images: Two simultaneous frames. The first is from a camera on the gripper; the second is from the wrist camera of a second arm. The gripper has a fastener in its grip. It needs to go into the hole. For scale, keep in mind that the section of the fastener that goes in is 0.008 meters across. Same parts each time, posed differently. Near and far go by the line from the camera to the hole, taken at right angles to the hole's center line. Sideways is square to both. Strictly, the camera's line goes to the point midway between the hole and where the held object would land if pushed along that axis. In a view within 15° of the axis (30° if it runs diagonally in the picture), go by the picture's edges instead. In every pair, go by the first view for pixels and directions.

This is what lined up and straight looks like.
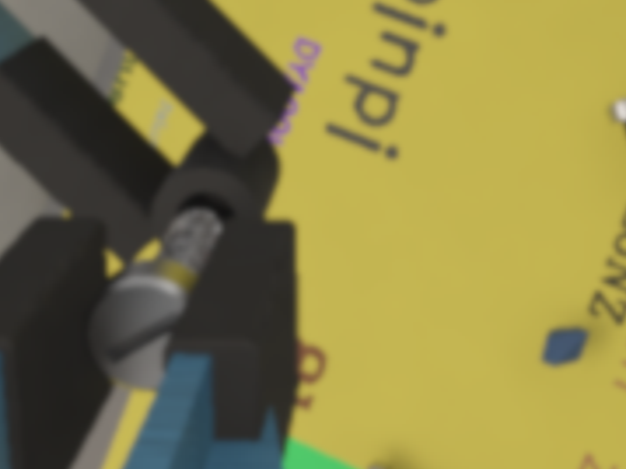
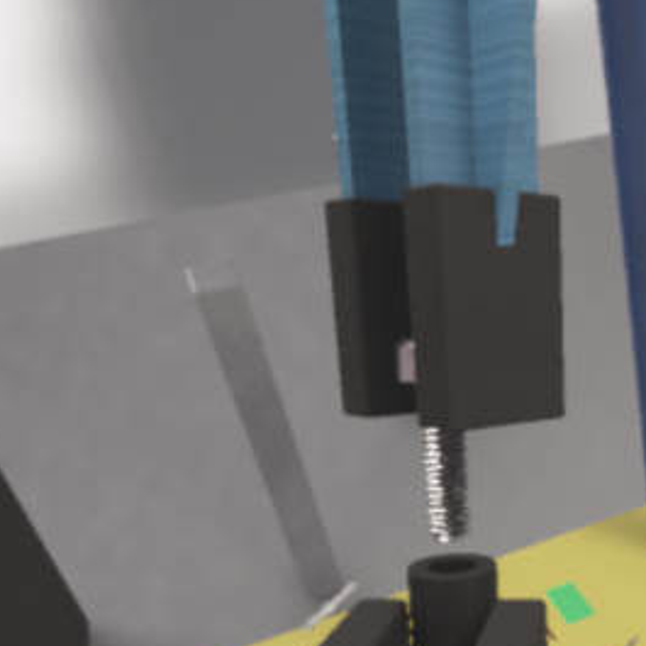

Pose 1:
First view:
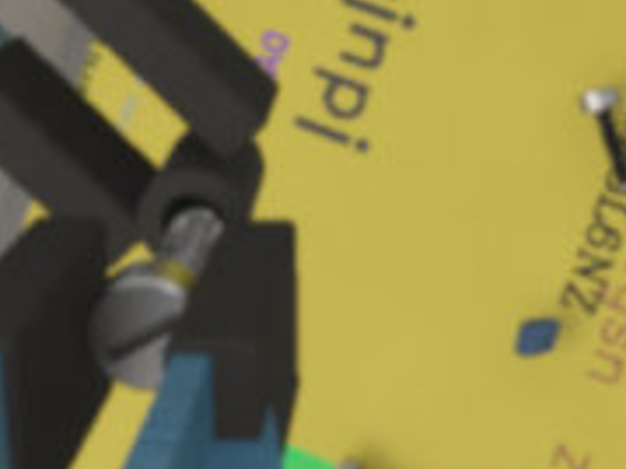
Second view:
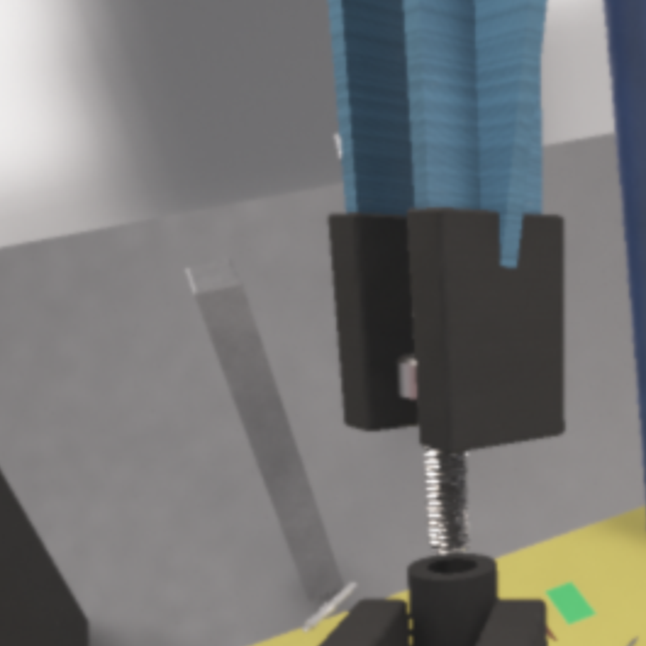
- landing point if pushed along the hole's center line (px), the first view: (201, 226)

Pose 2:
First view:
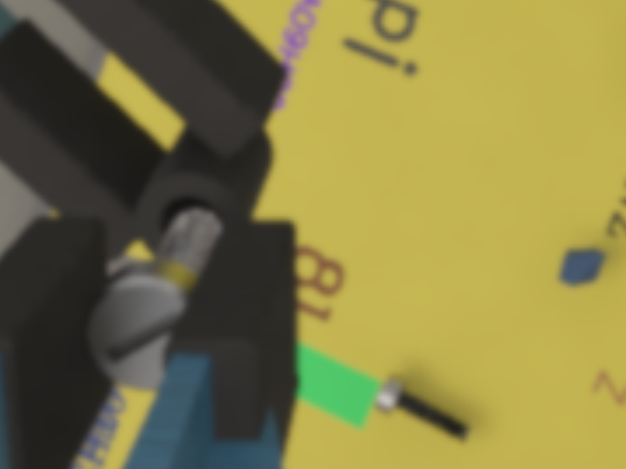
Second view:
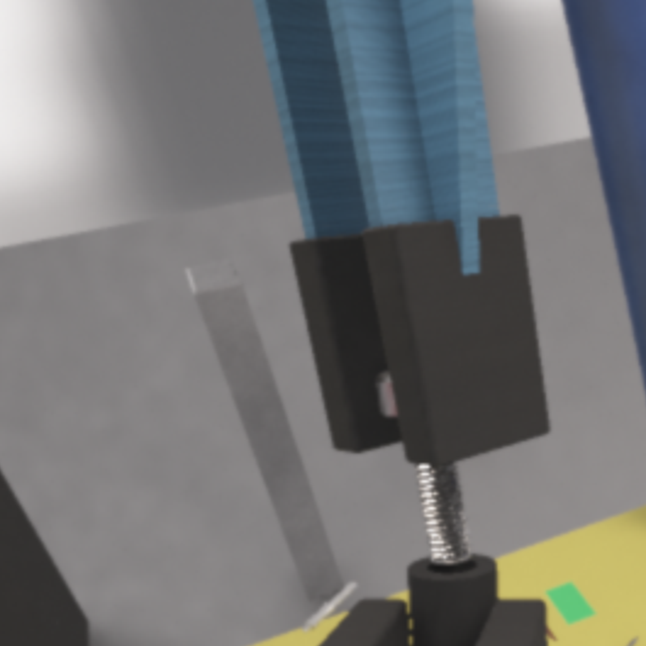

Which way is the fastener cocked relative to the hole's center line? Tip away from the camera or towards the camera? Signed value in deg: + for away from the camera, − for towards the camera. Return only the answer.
7
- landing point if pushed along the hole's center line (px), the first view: (200, 230)

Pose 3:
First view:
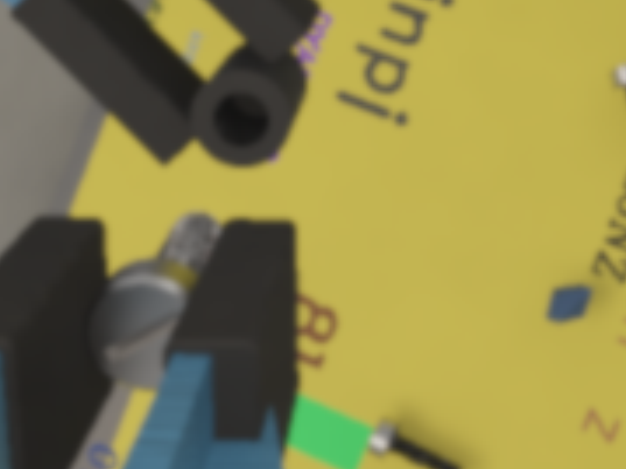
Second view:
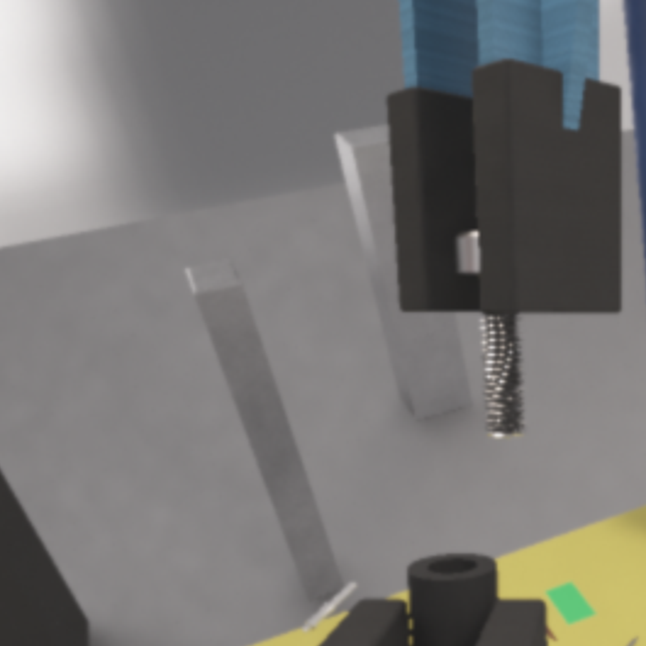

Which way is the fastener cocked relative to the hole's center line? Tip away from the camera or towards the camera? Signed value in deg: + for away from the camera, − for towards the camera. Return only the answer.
0
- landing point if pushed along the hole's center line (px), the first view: (225, 186)

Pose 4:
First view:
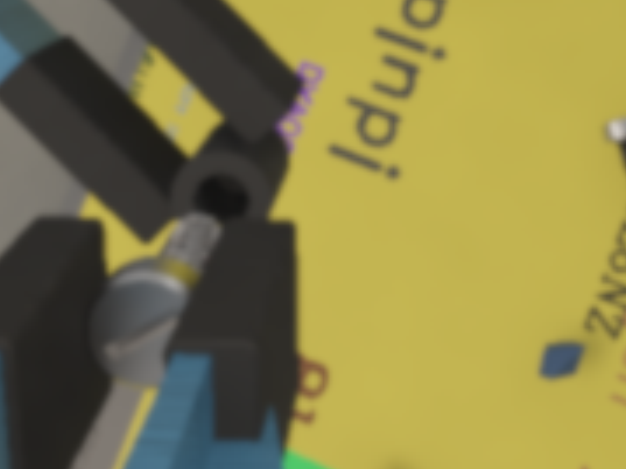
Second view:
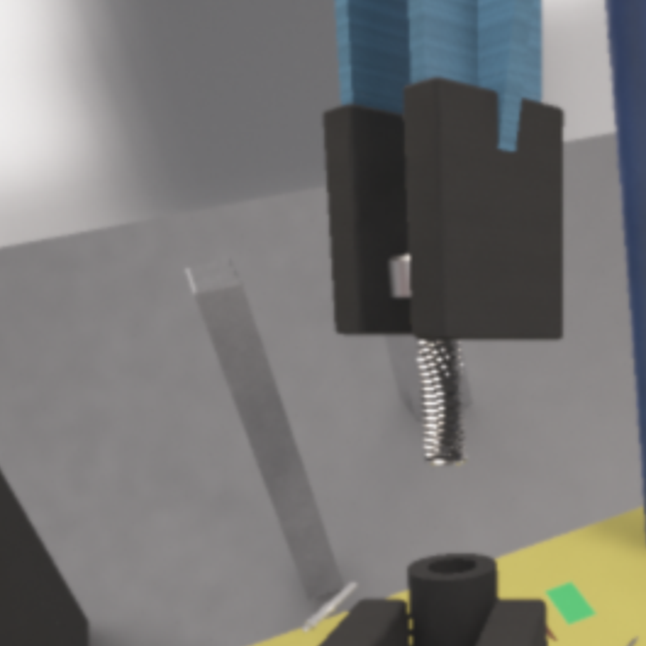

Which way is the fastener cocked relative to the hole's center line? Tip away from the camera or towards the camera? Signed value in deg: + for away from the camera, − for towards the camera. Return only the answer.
0
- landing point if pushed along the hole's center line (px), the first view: (220, 200)

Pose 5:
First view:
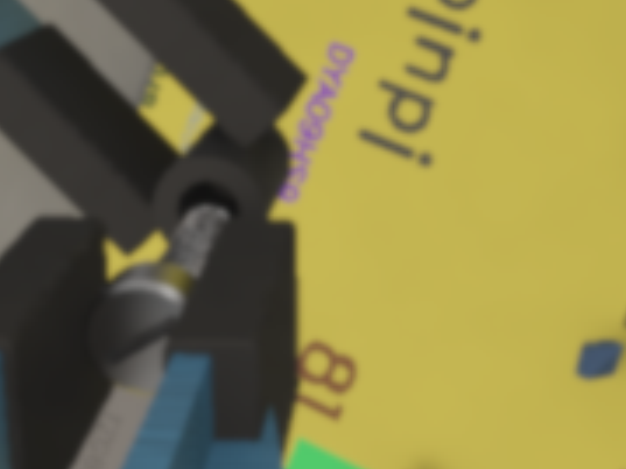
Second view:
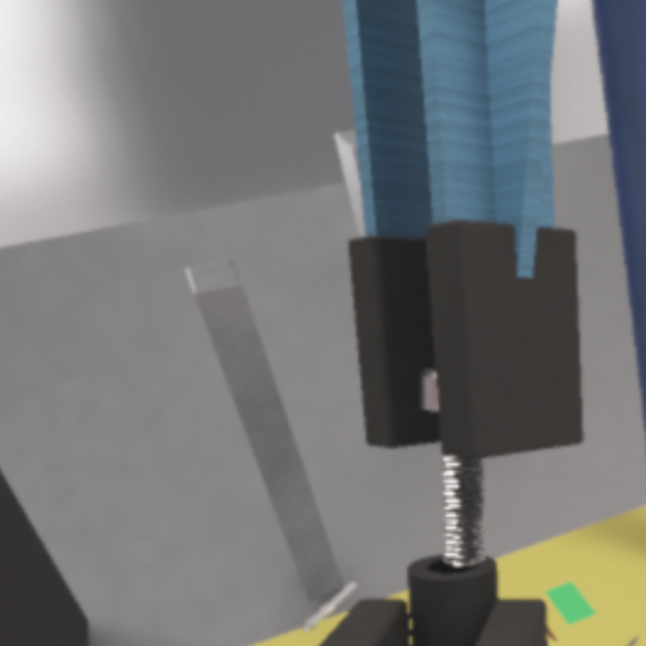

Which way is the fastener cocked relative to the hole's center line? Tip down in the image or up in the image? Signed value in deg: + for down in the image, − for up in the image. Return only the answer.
-2
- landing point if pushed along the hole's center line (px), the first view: (210, 229)
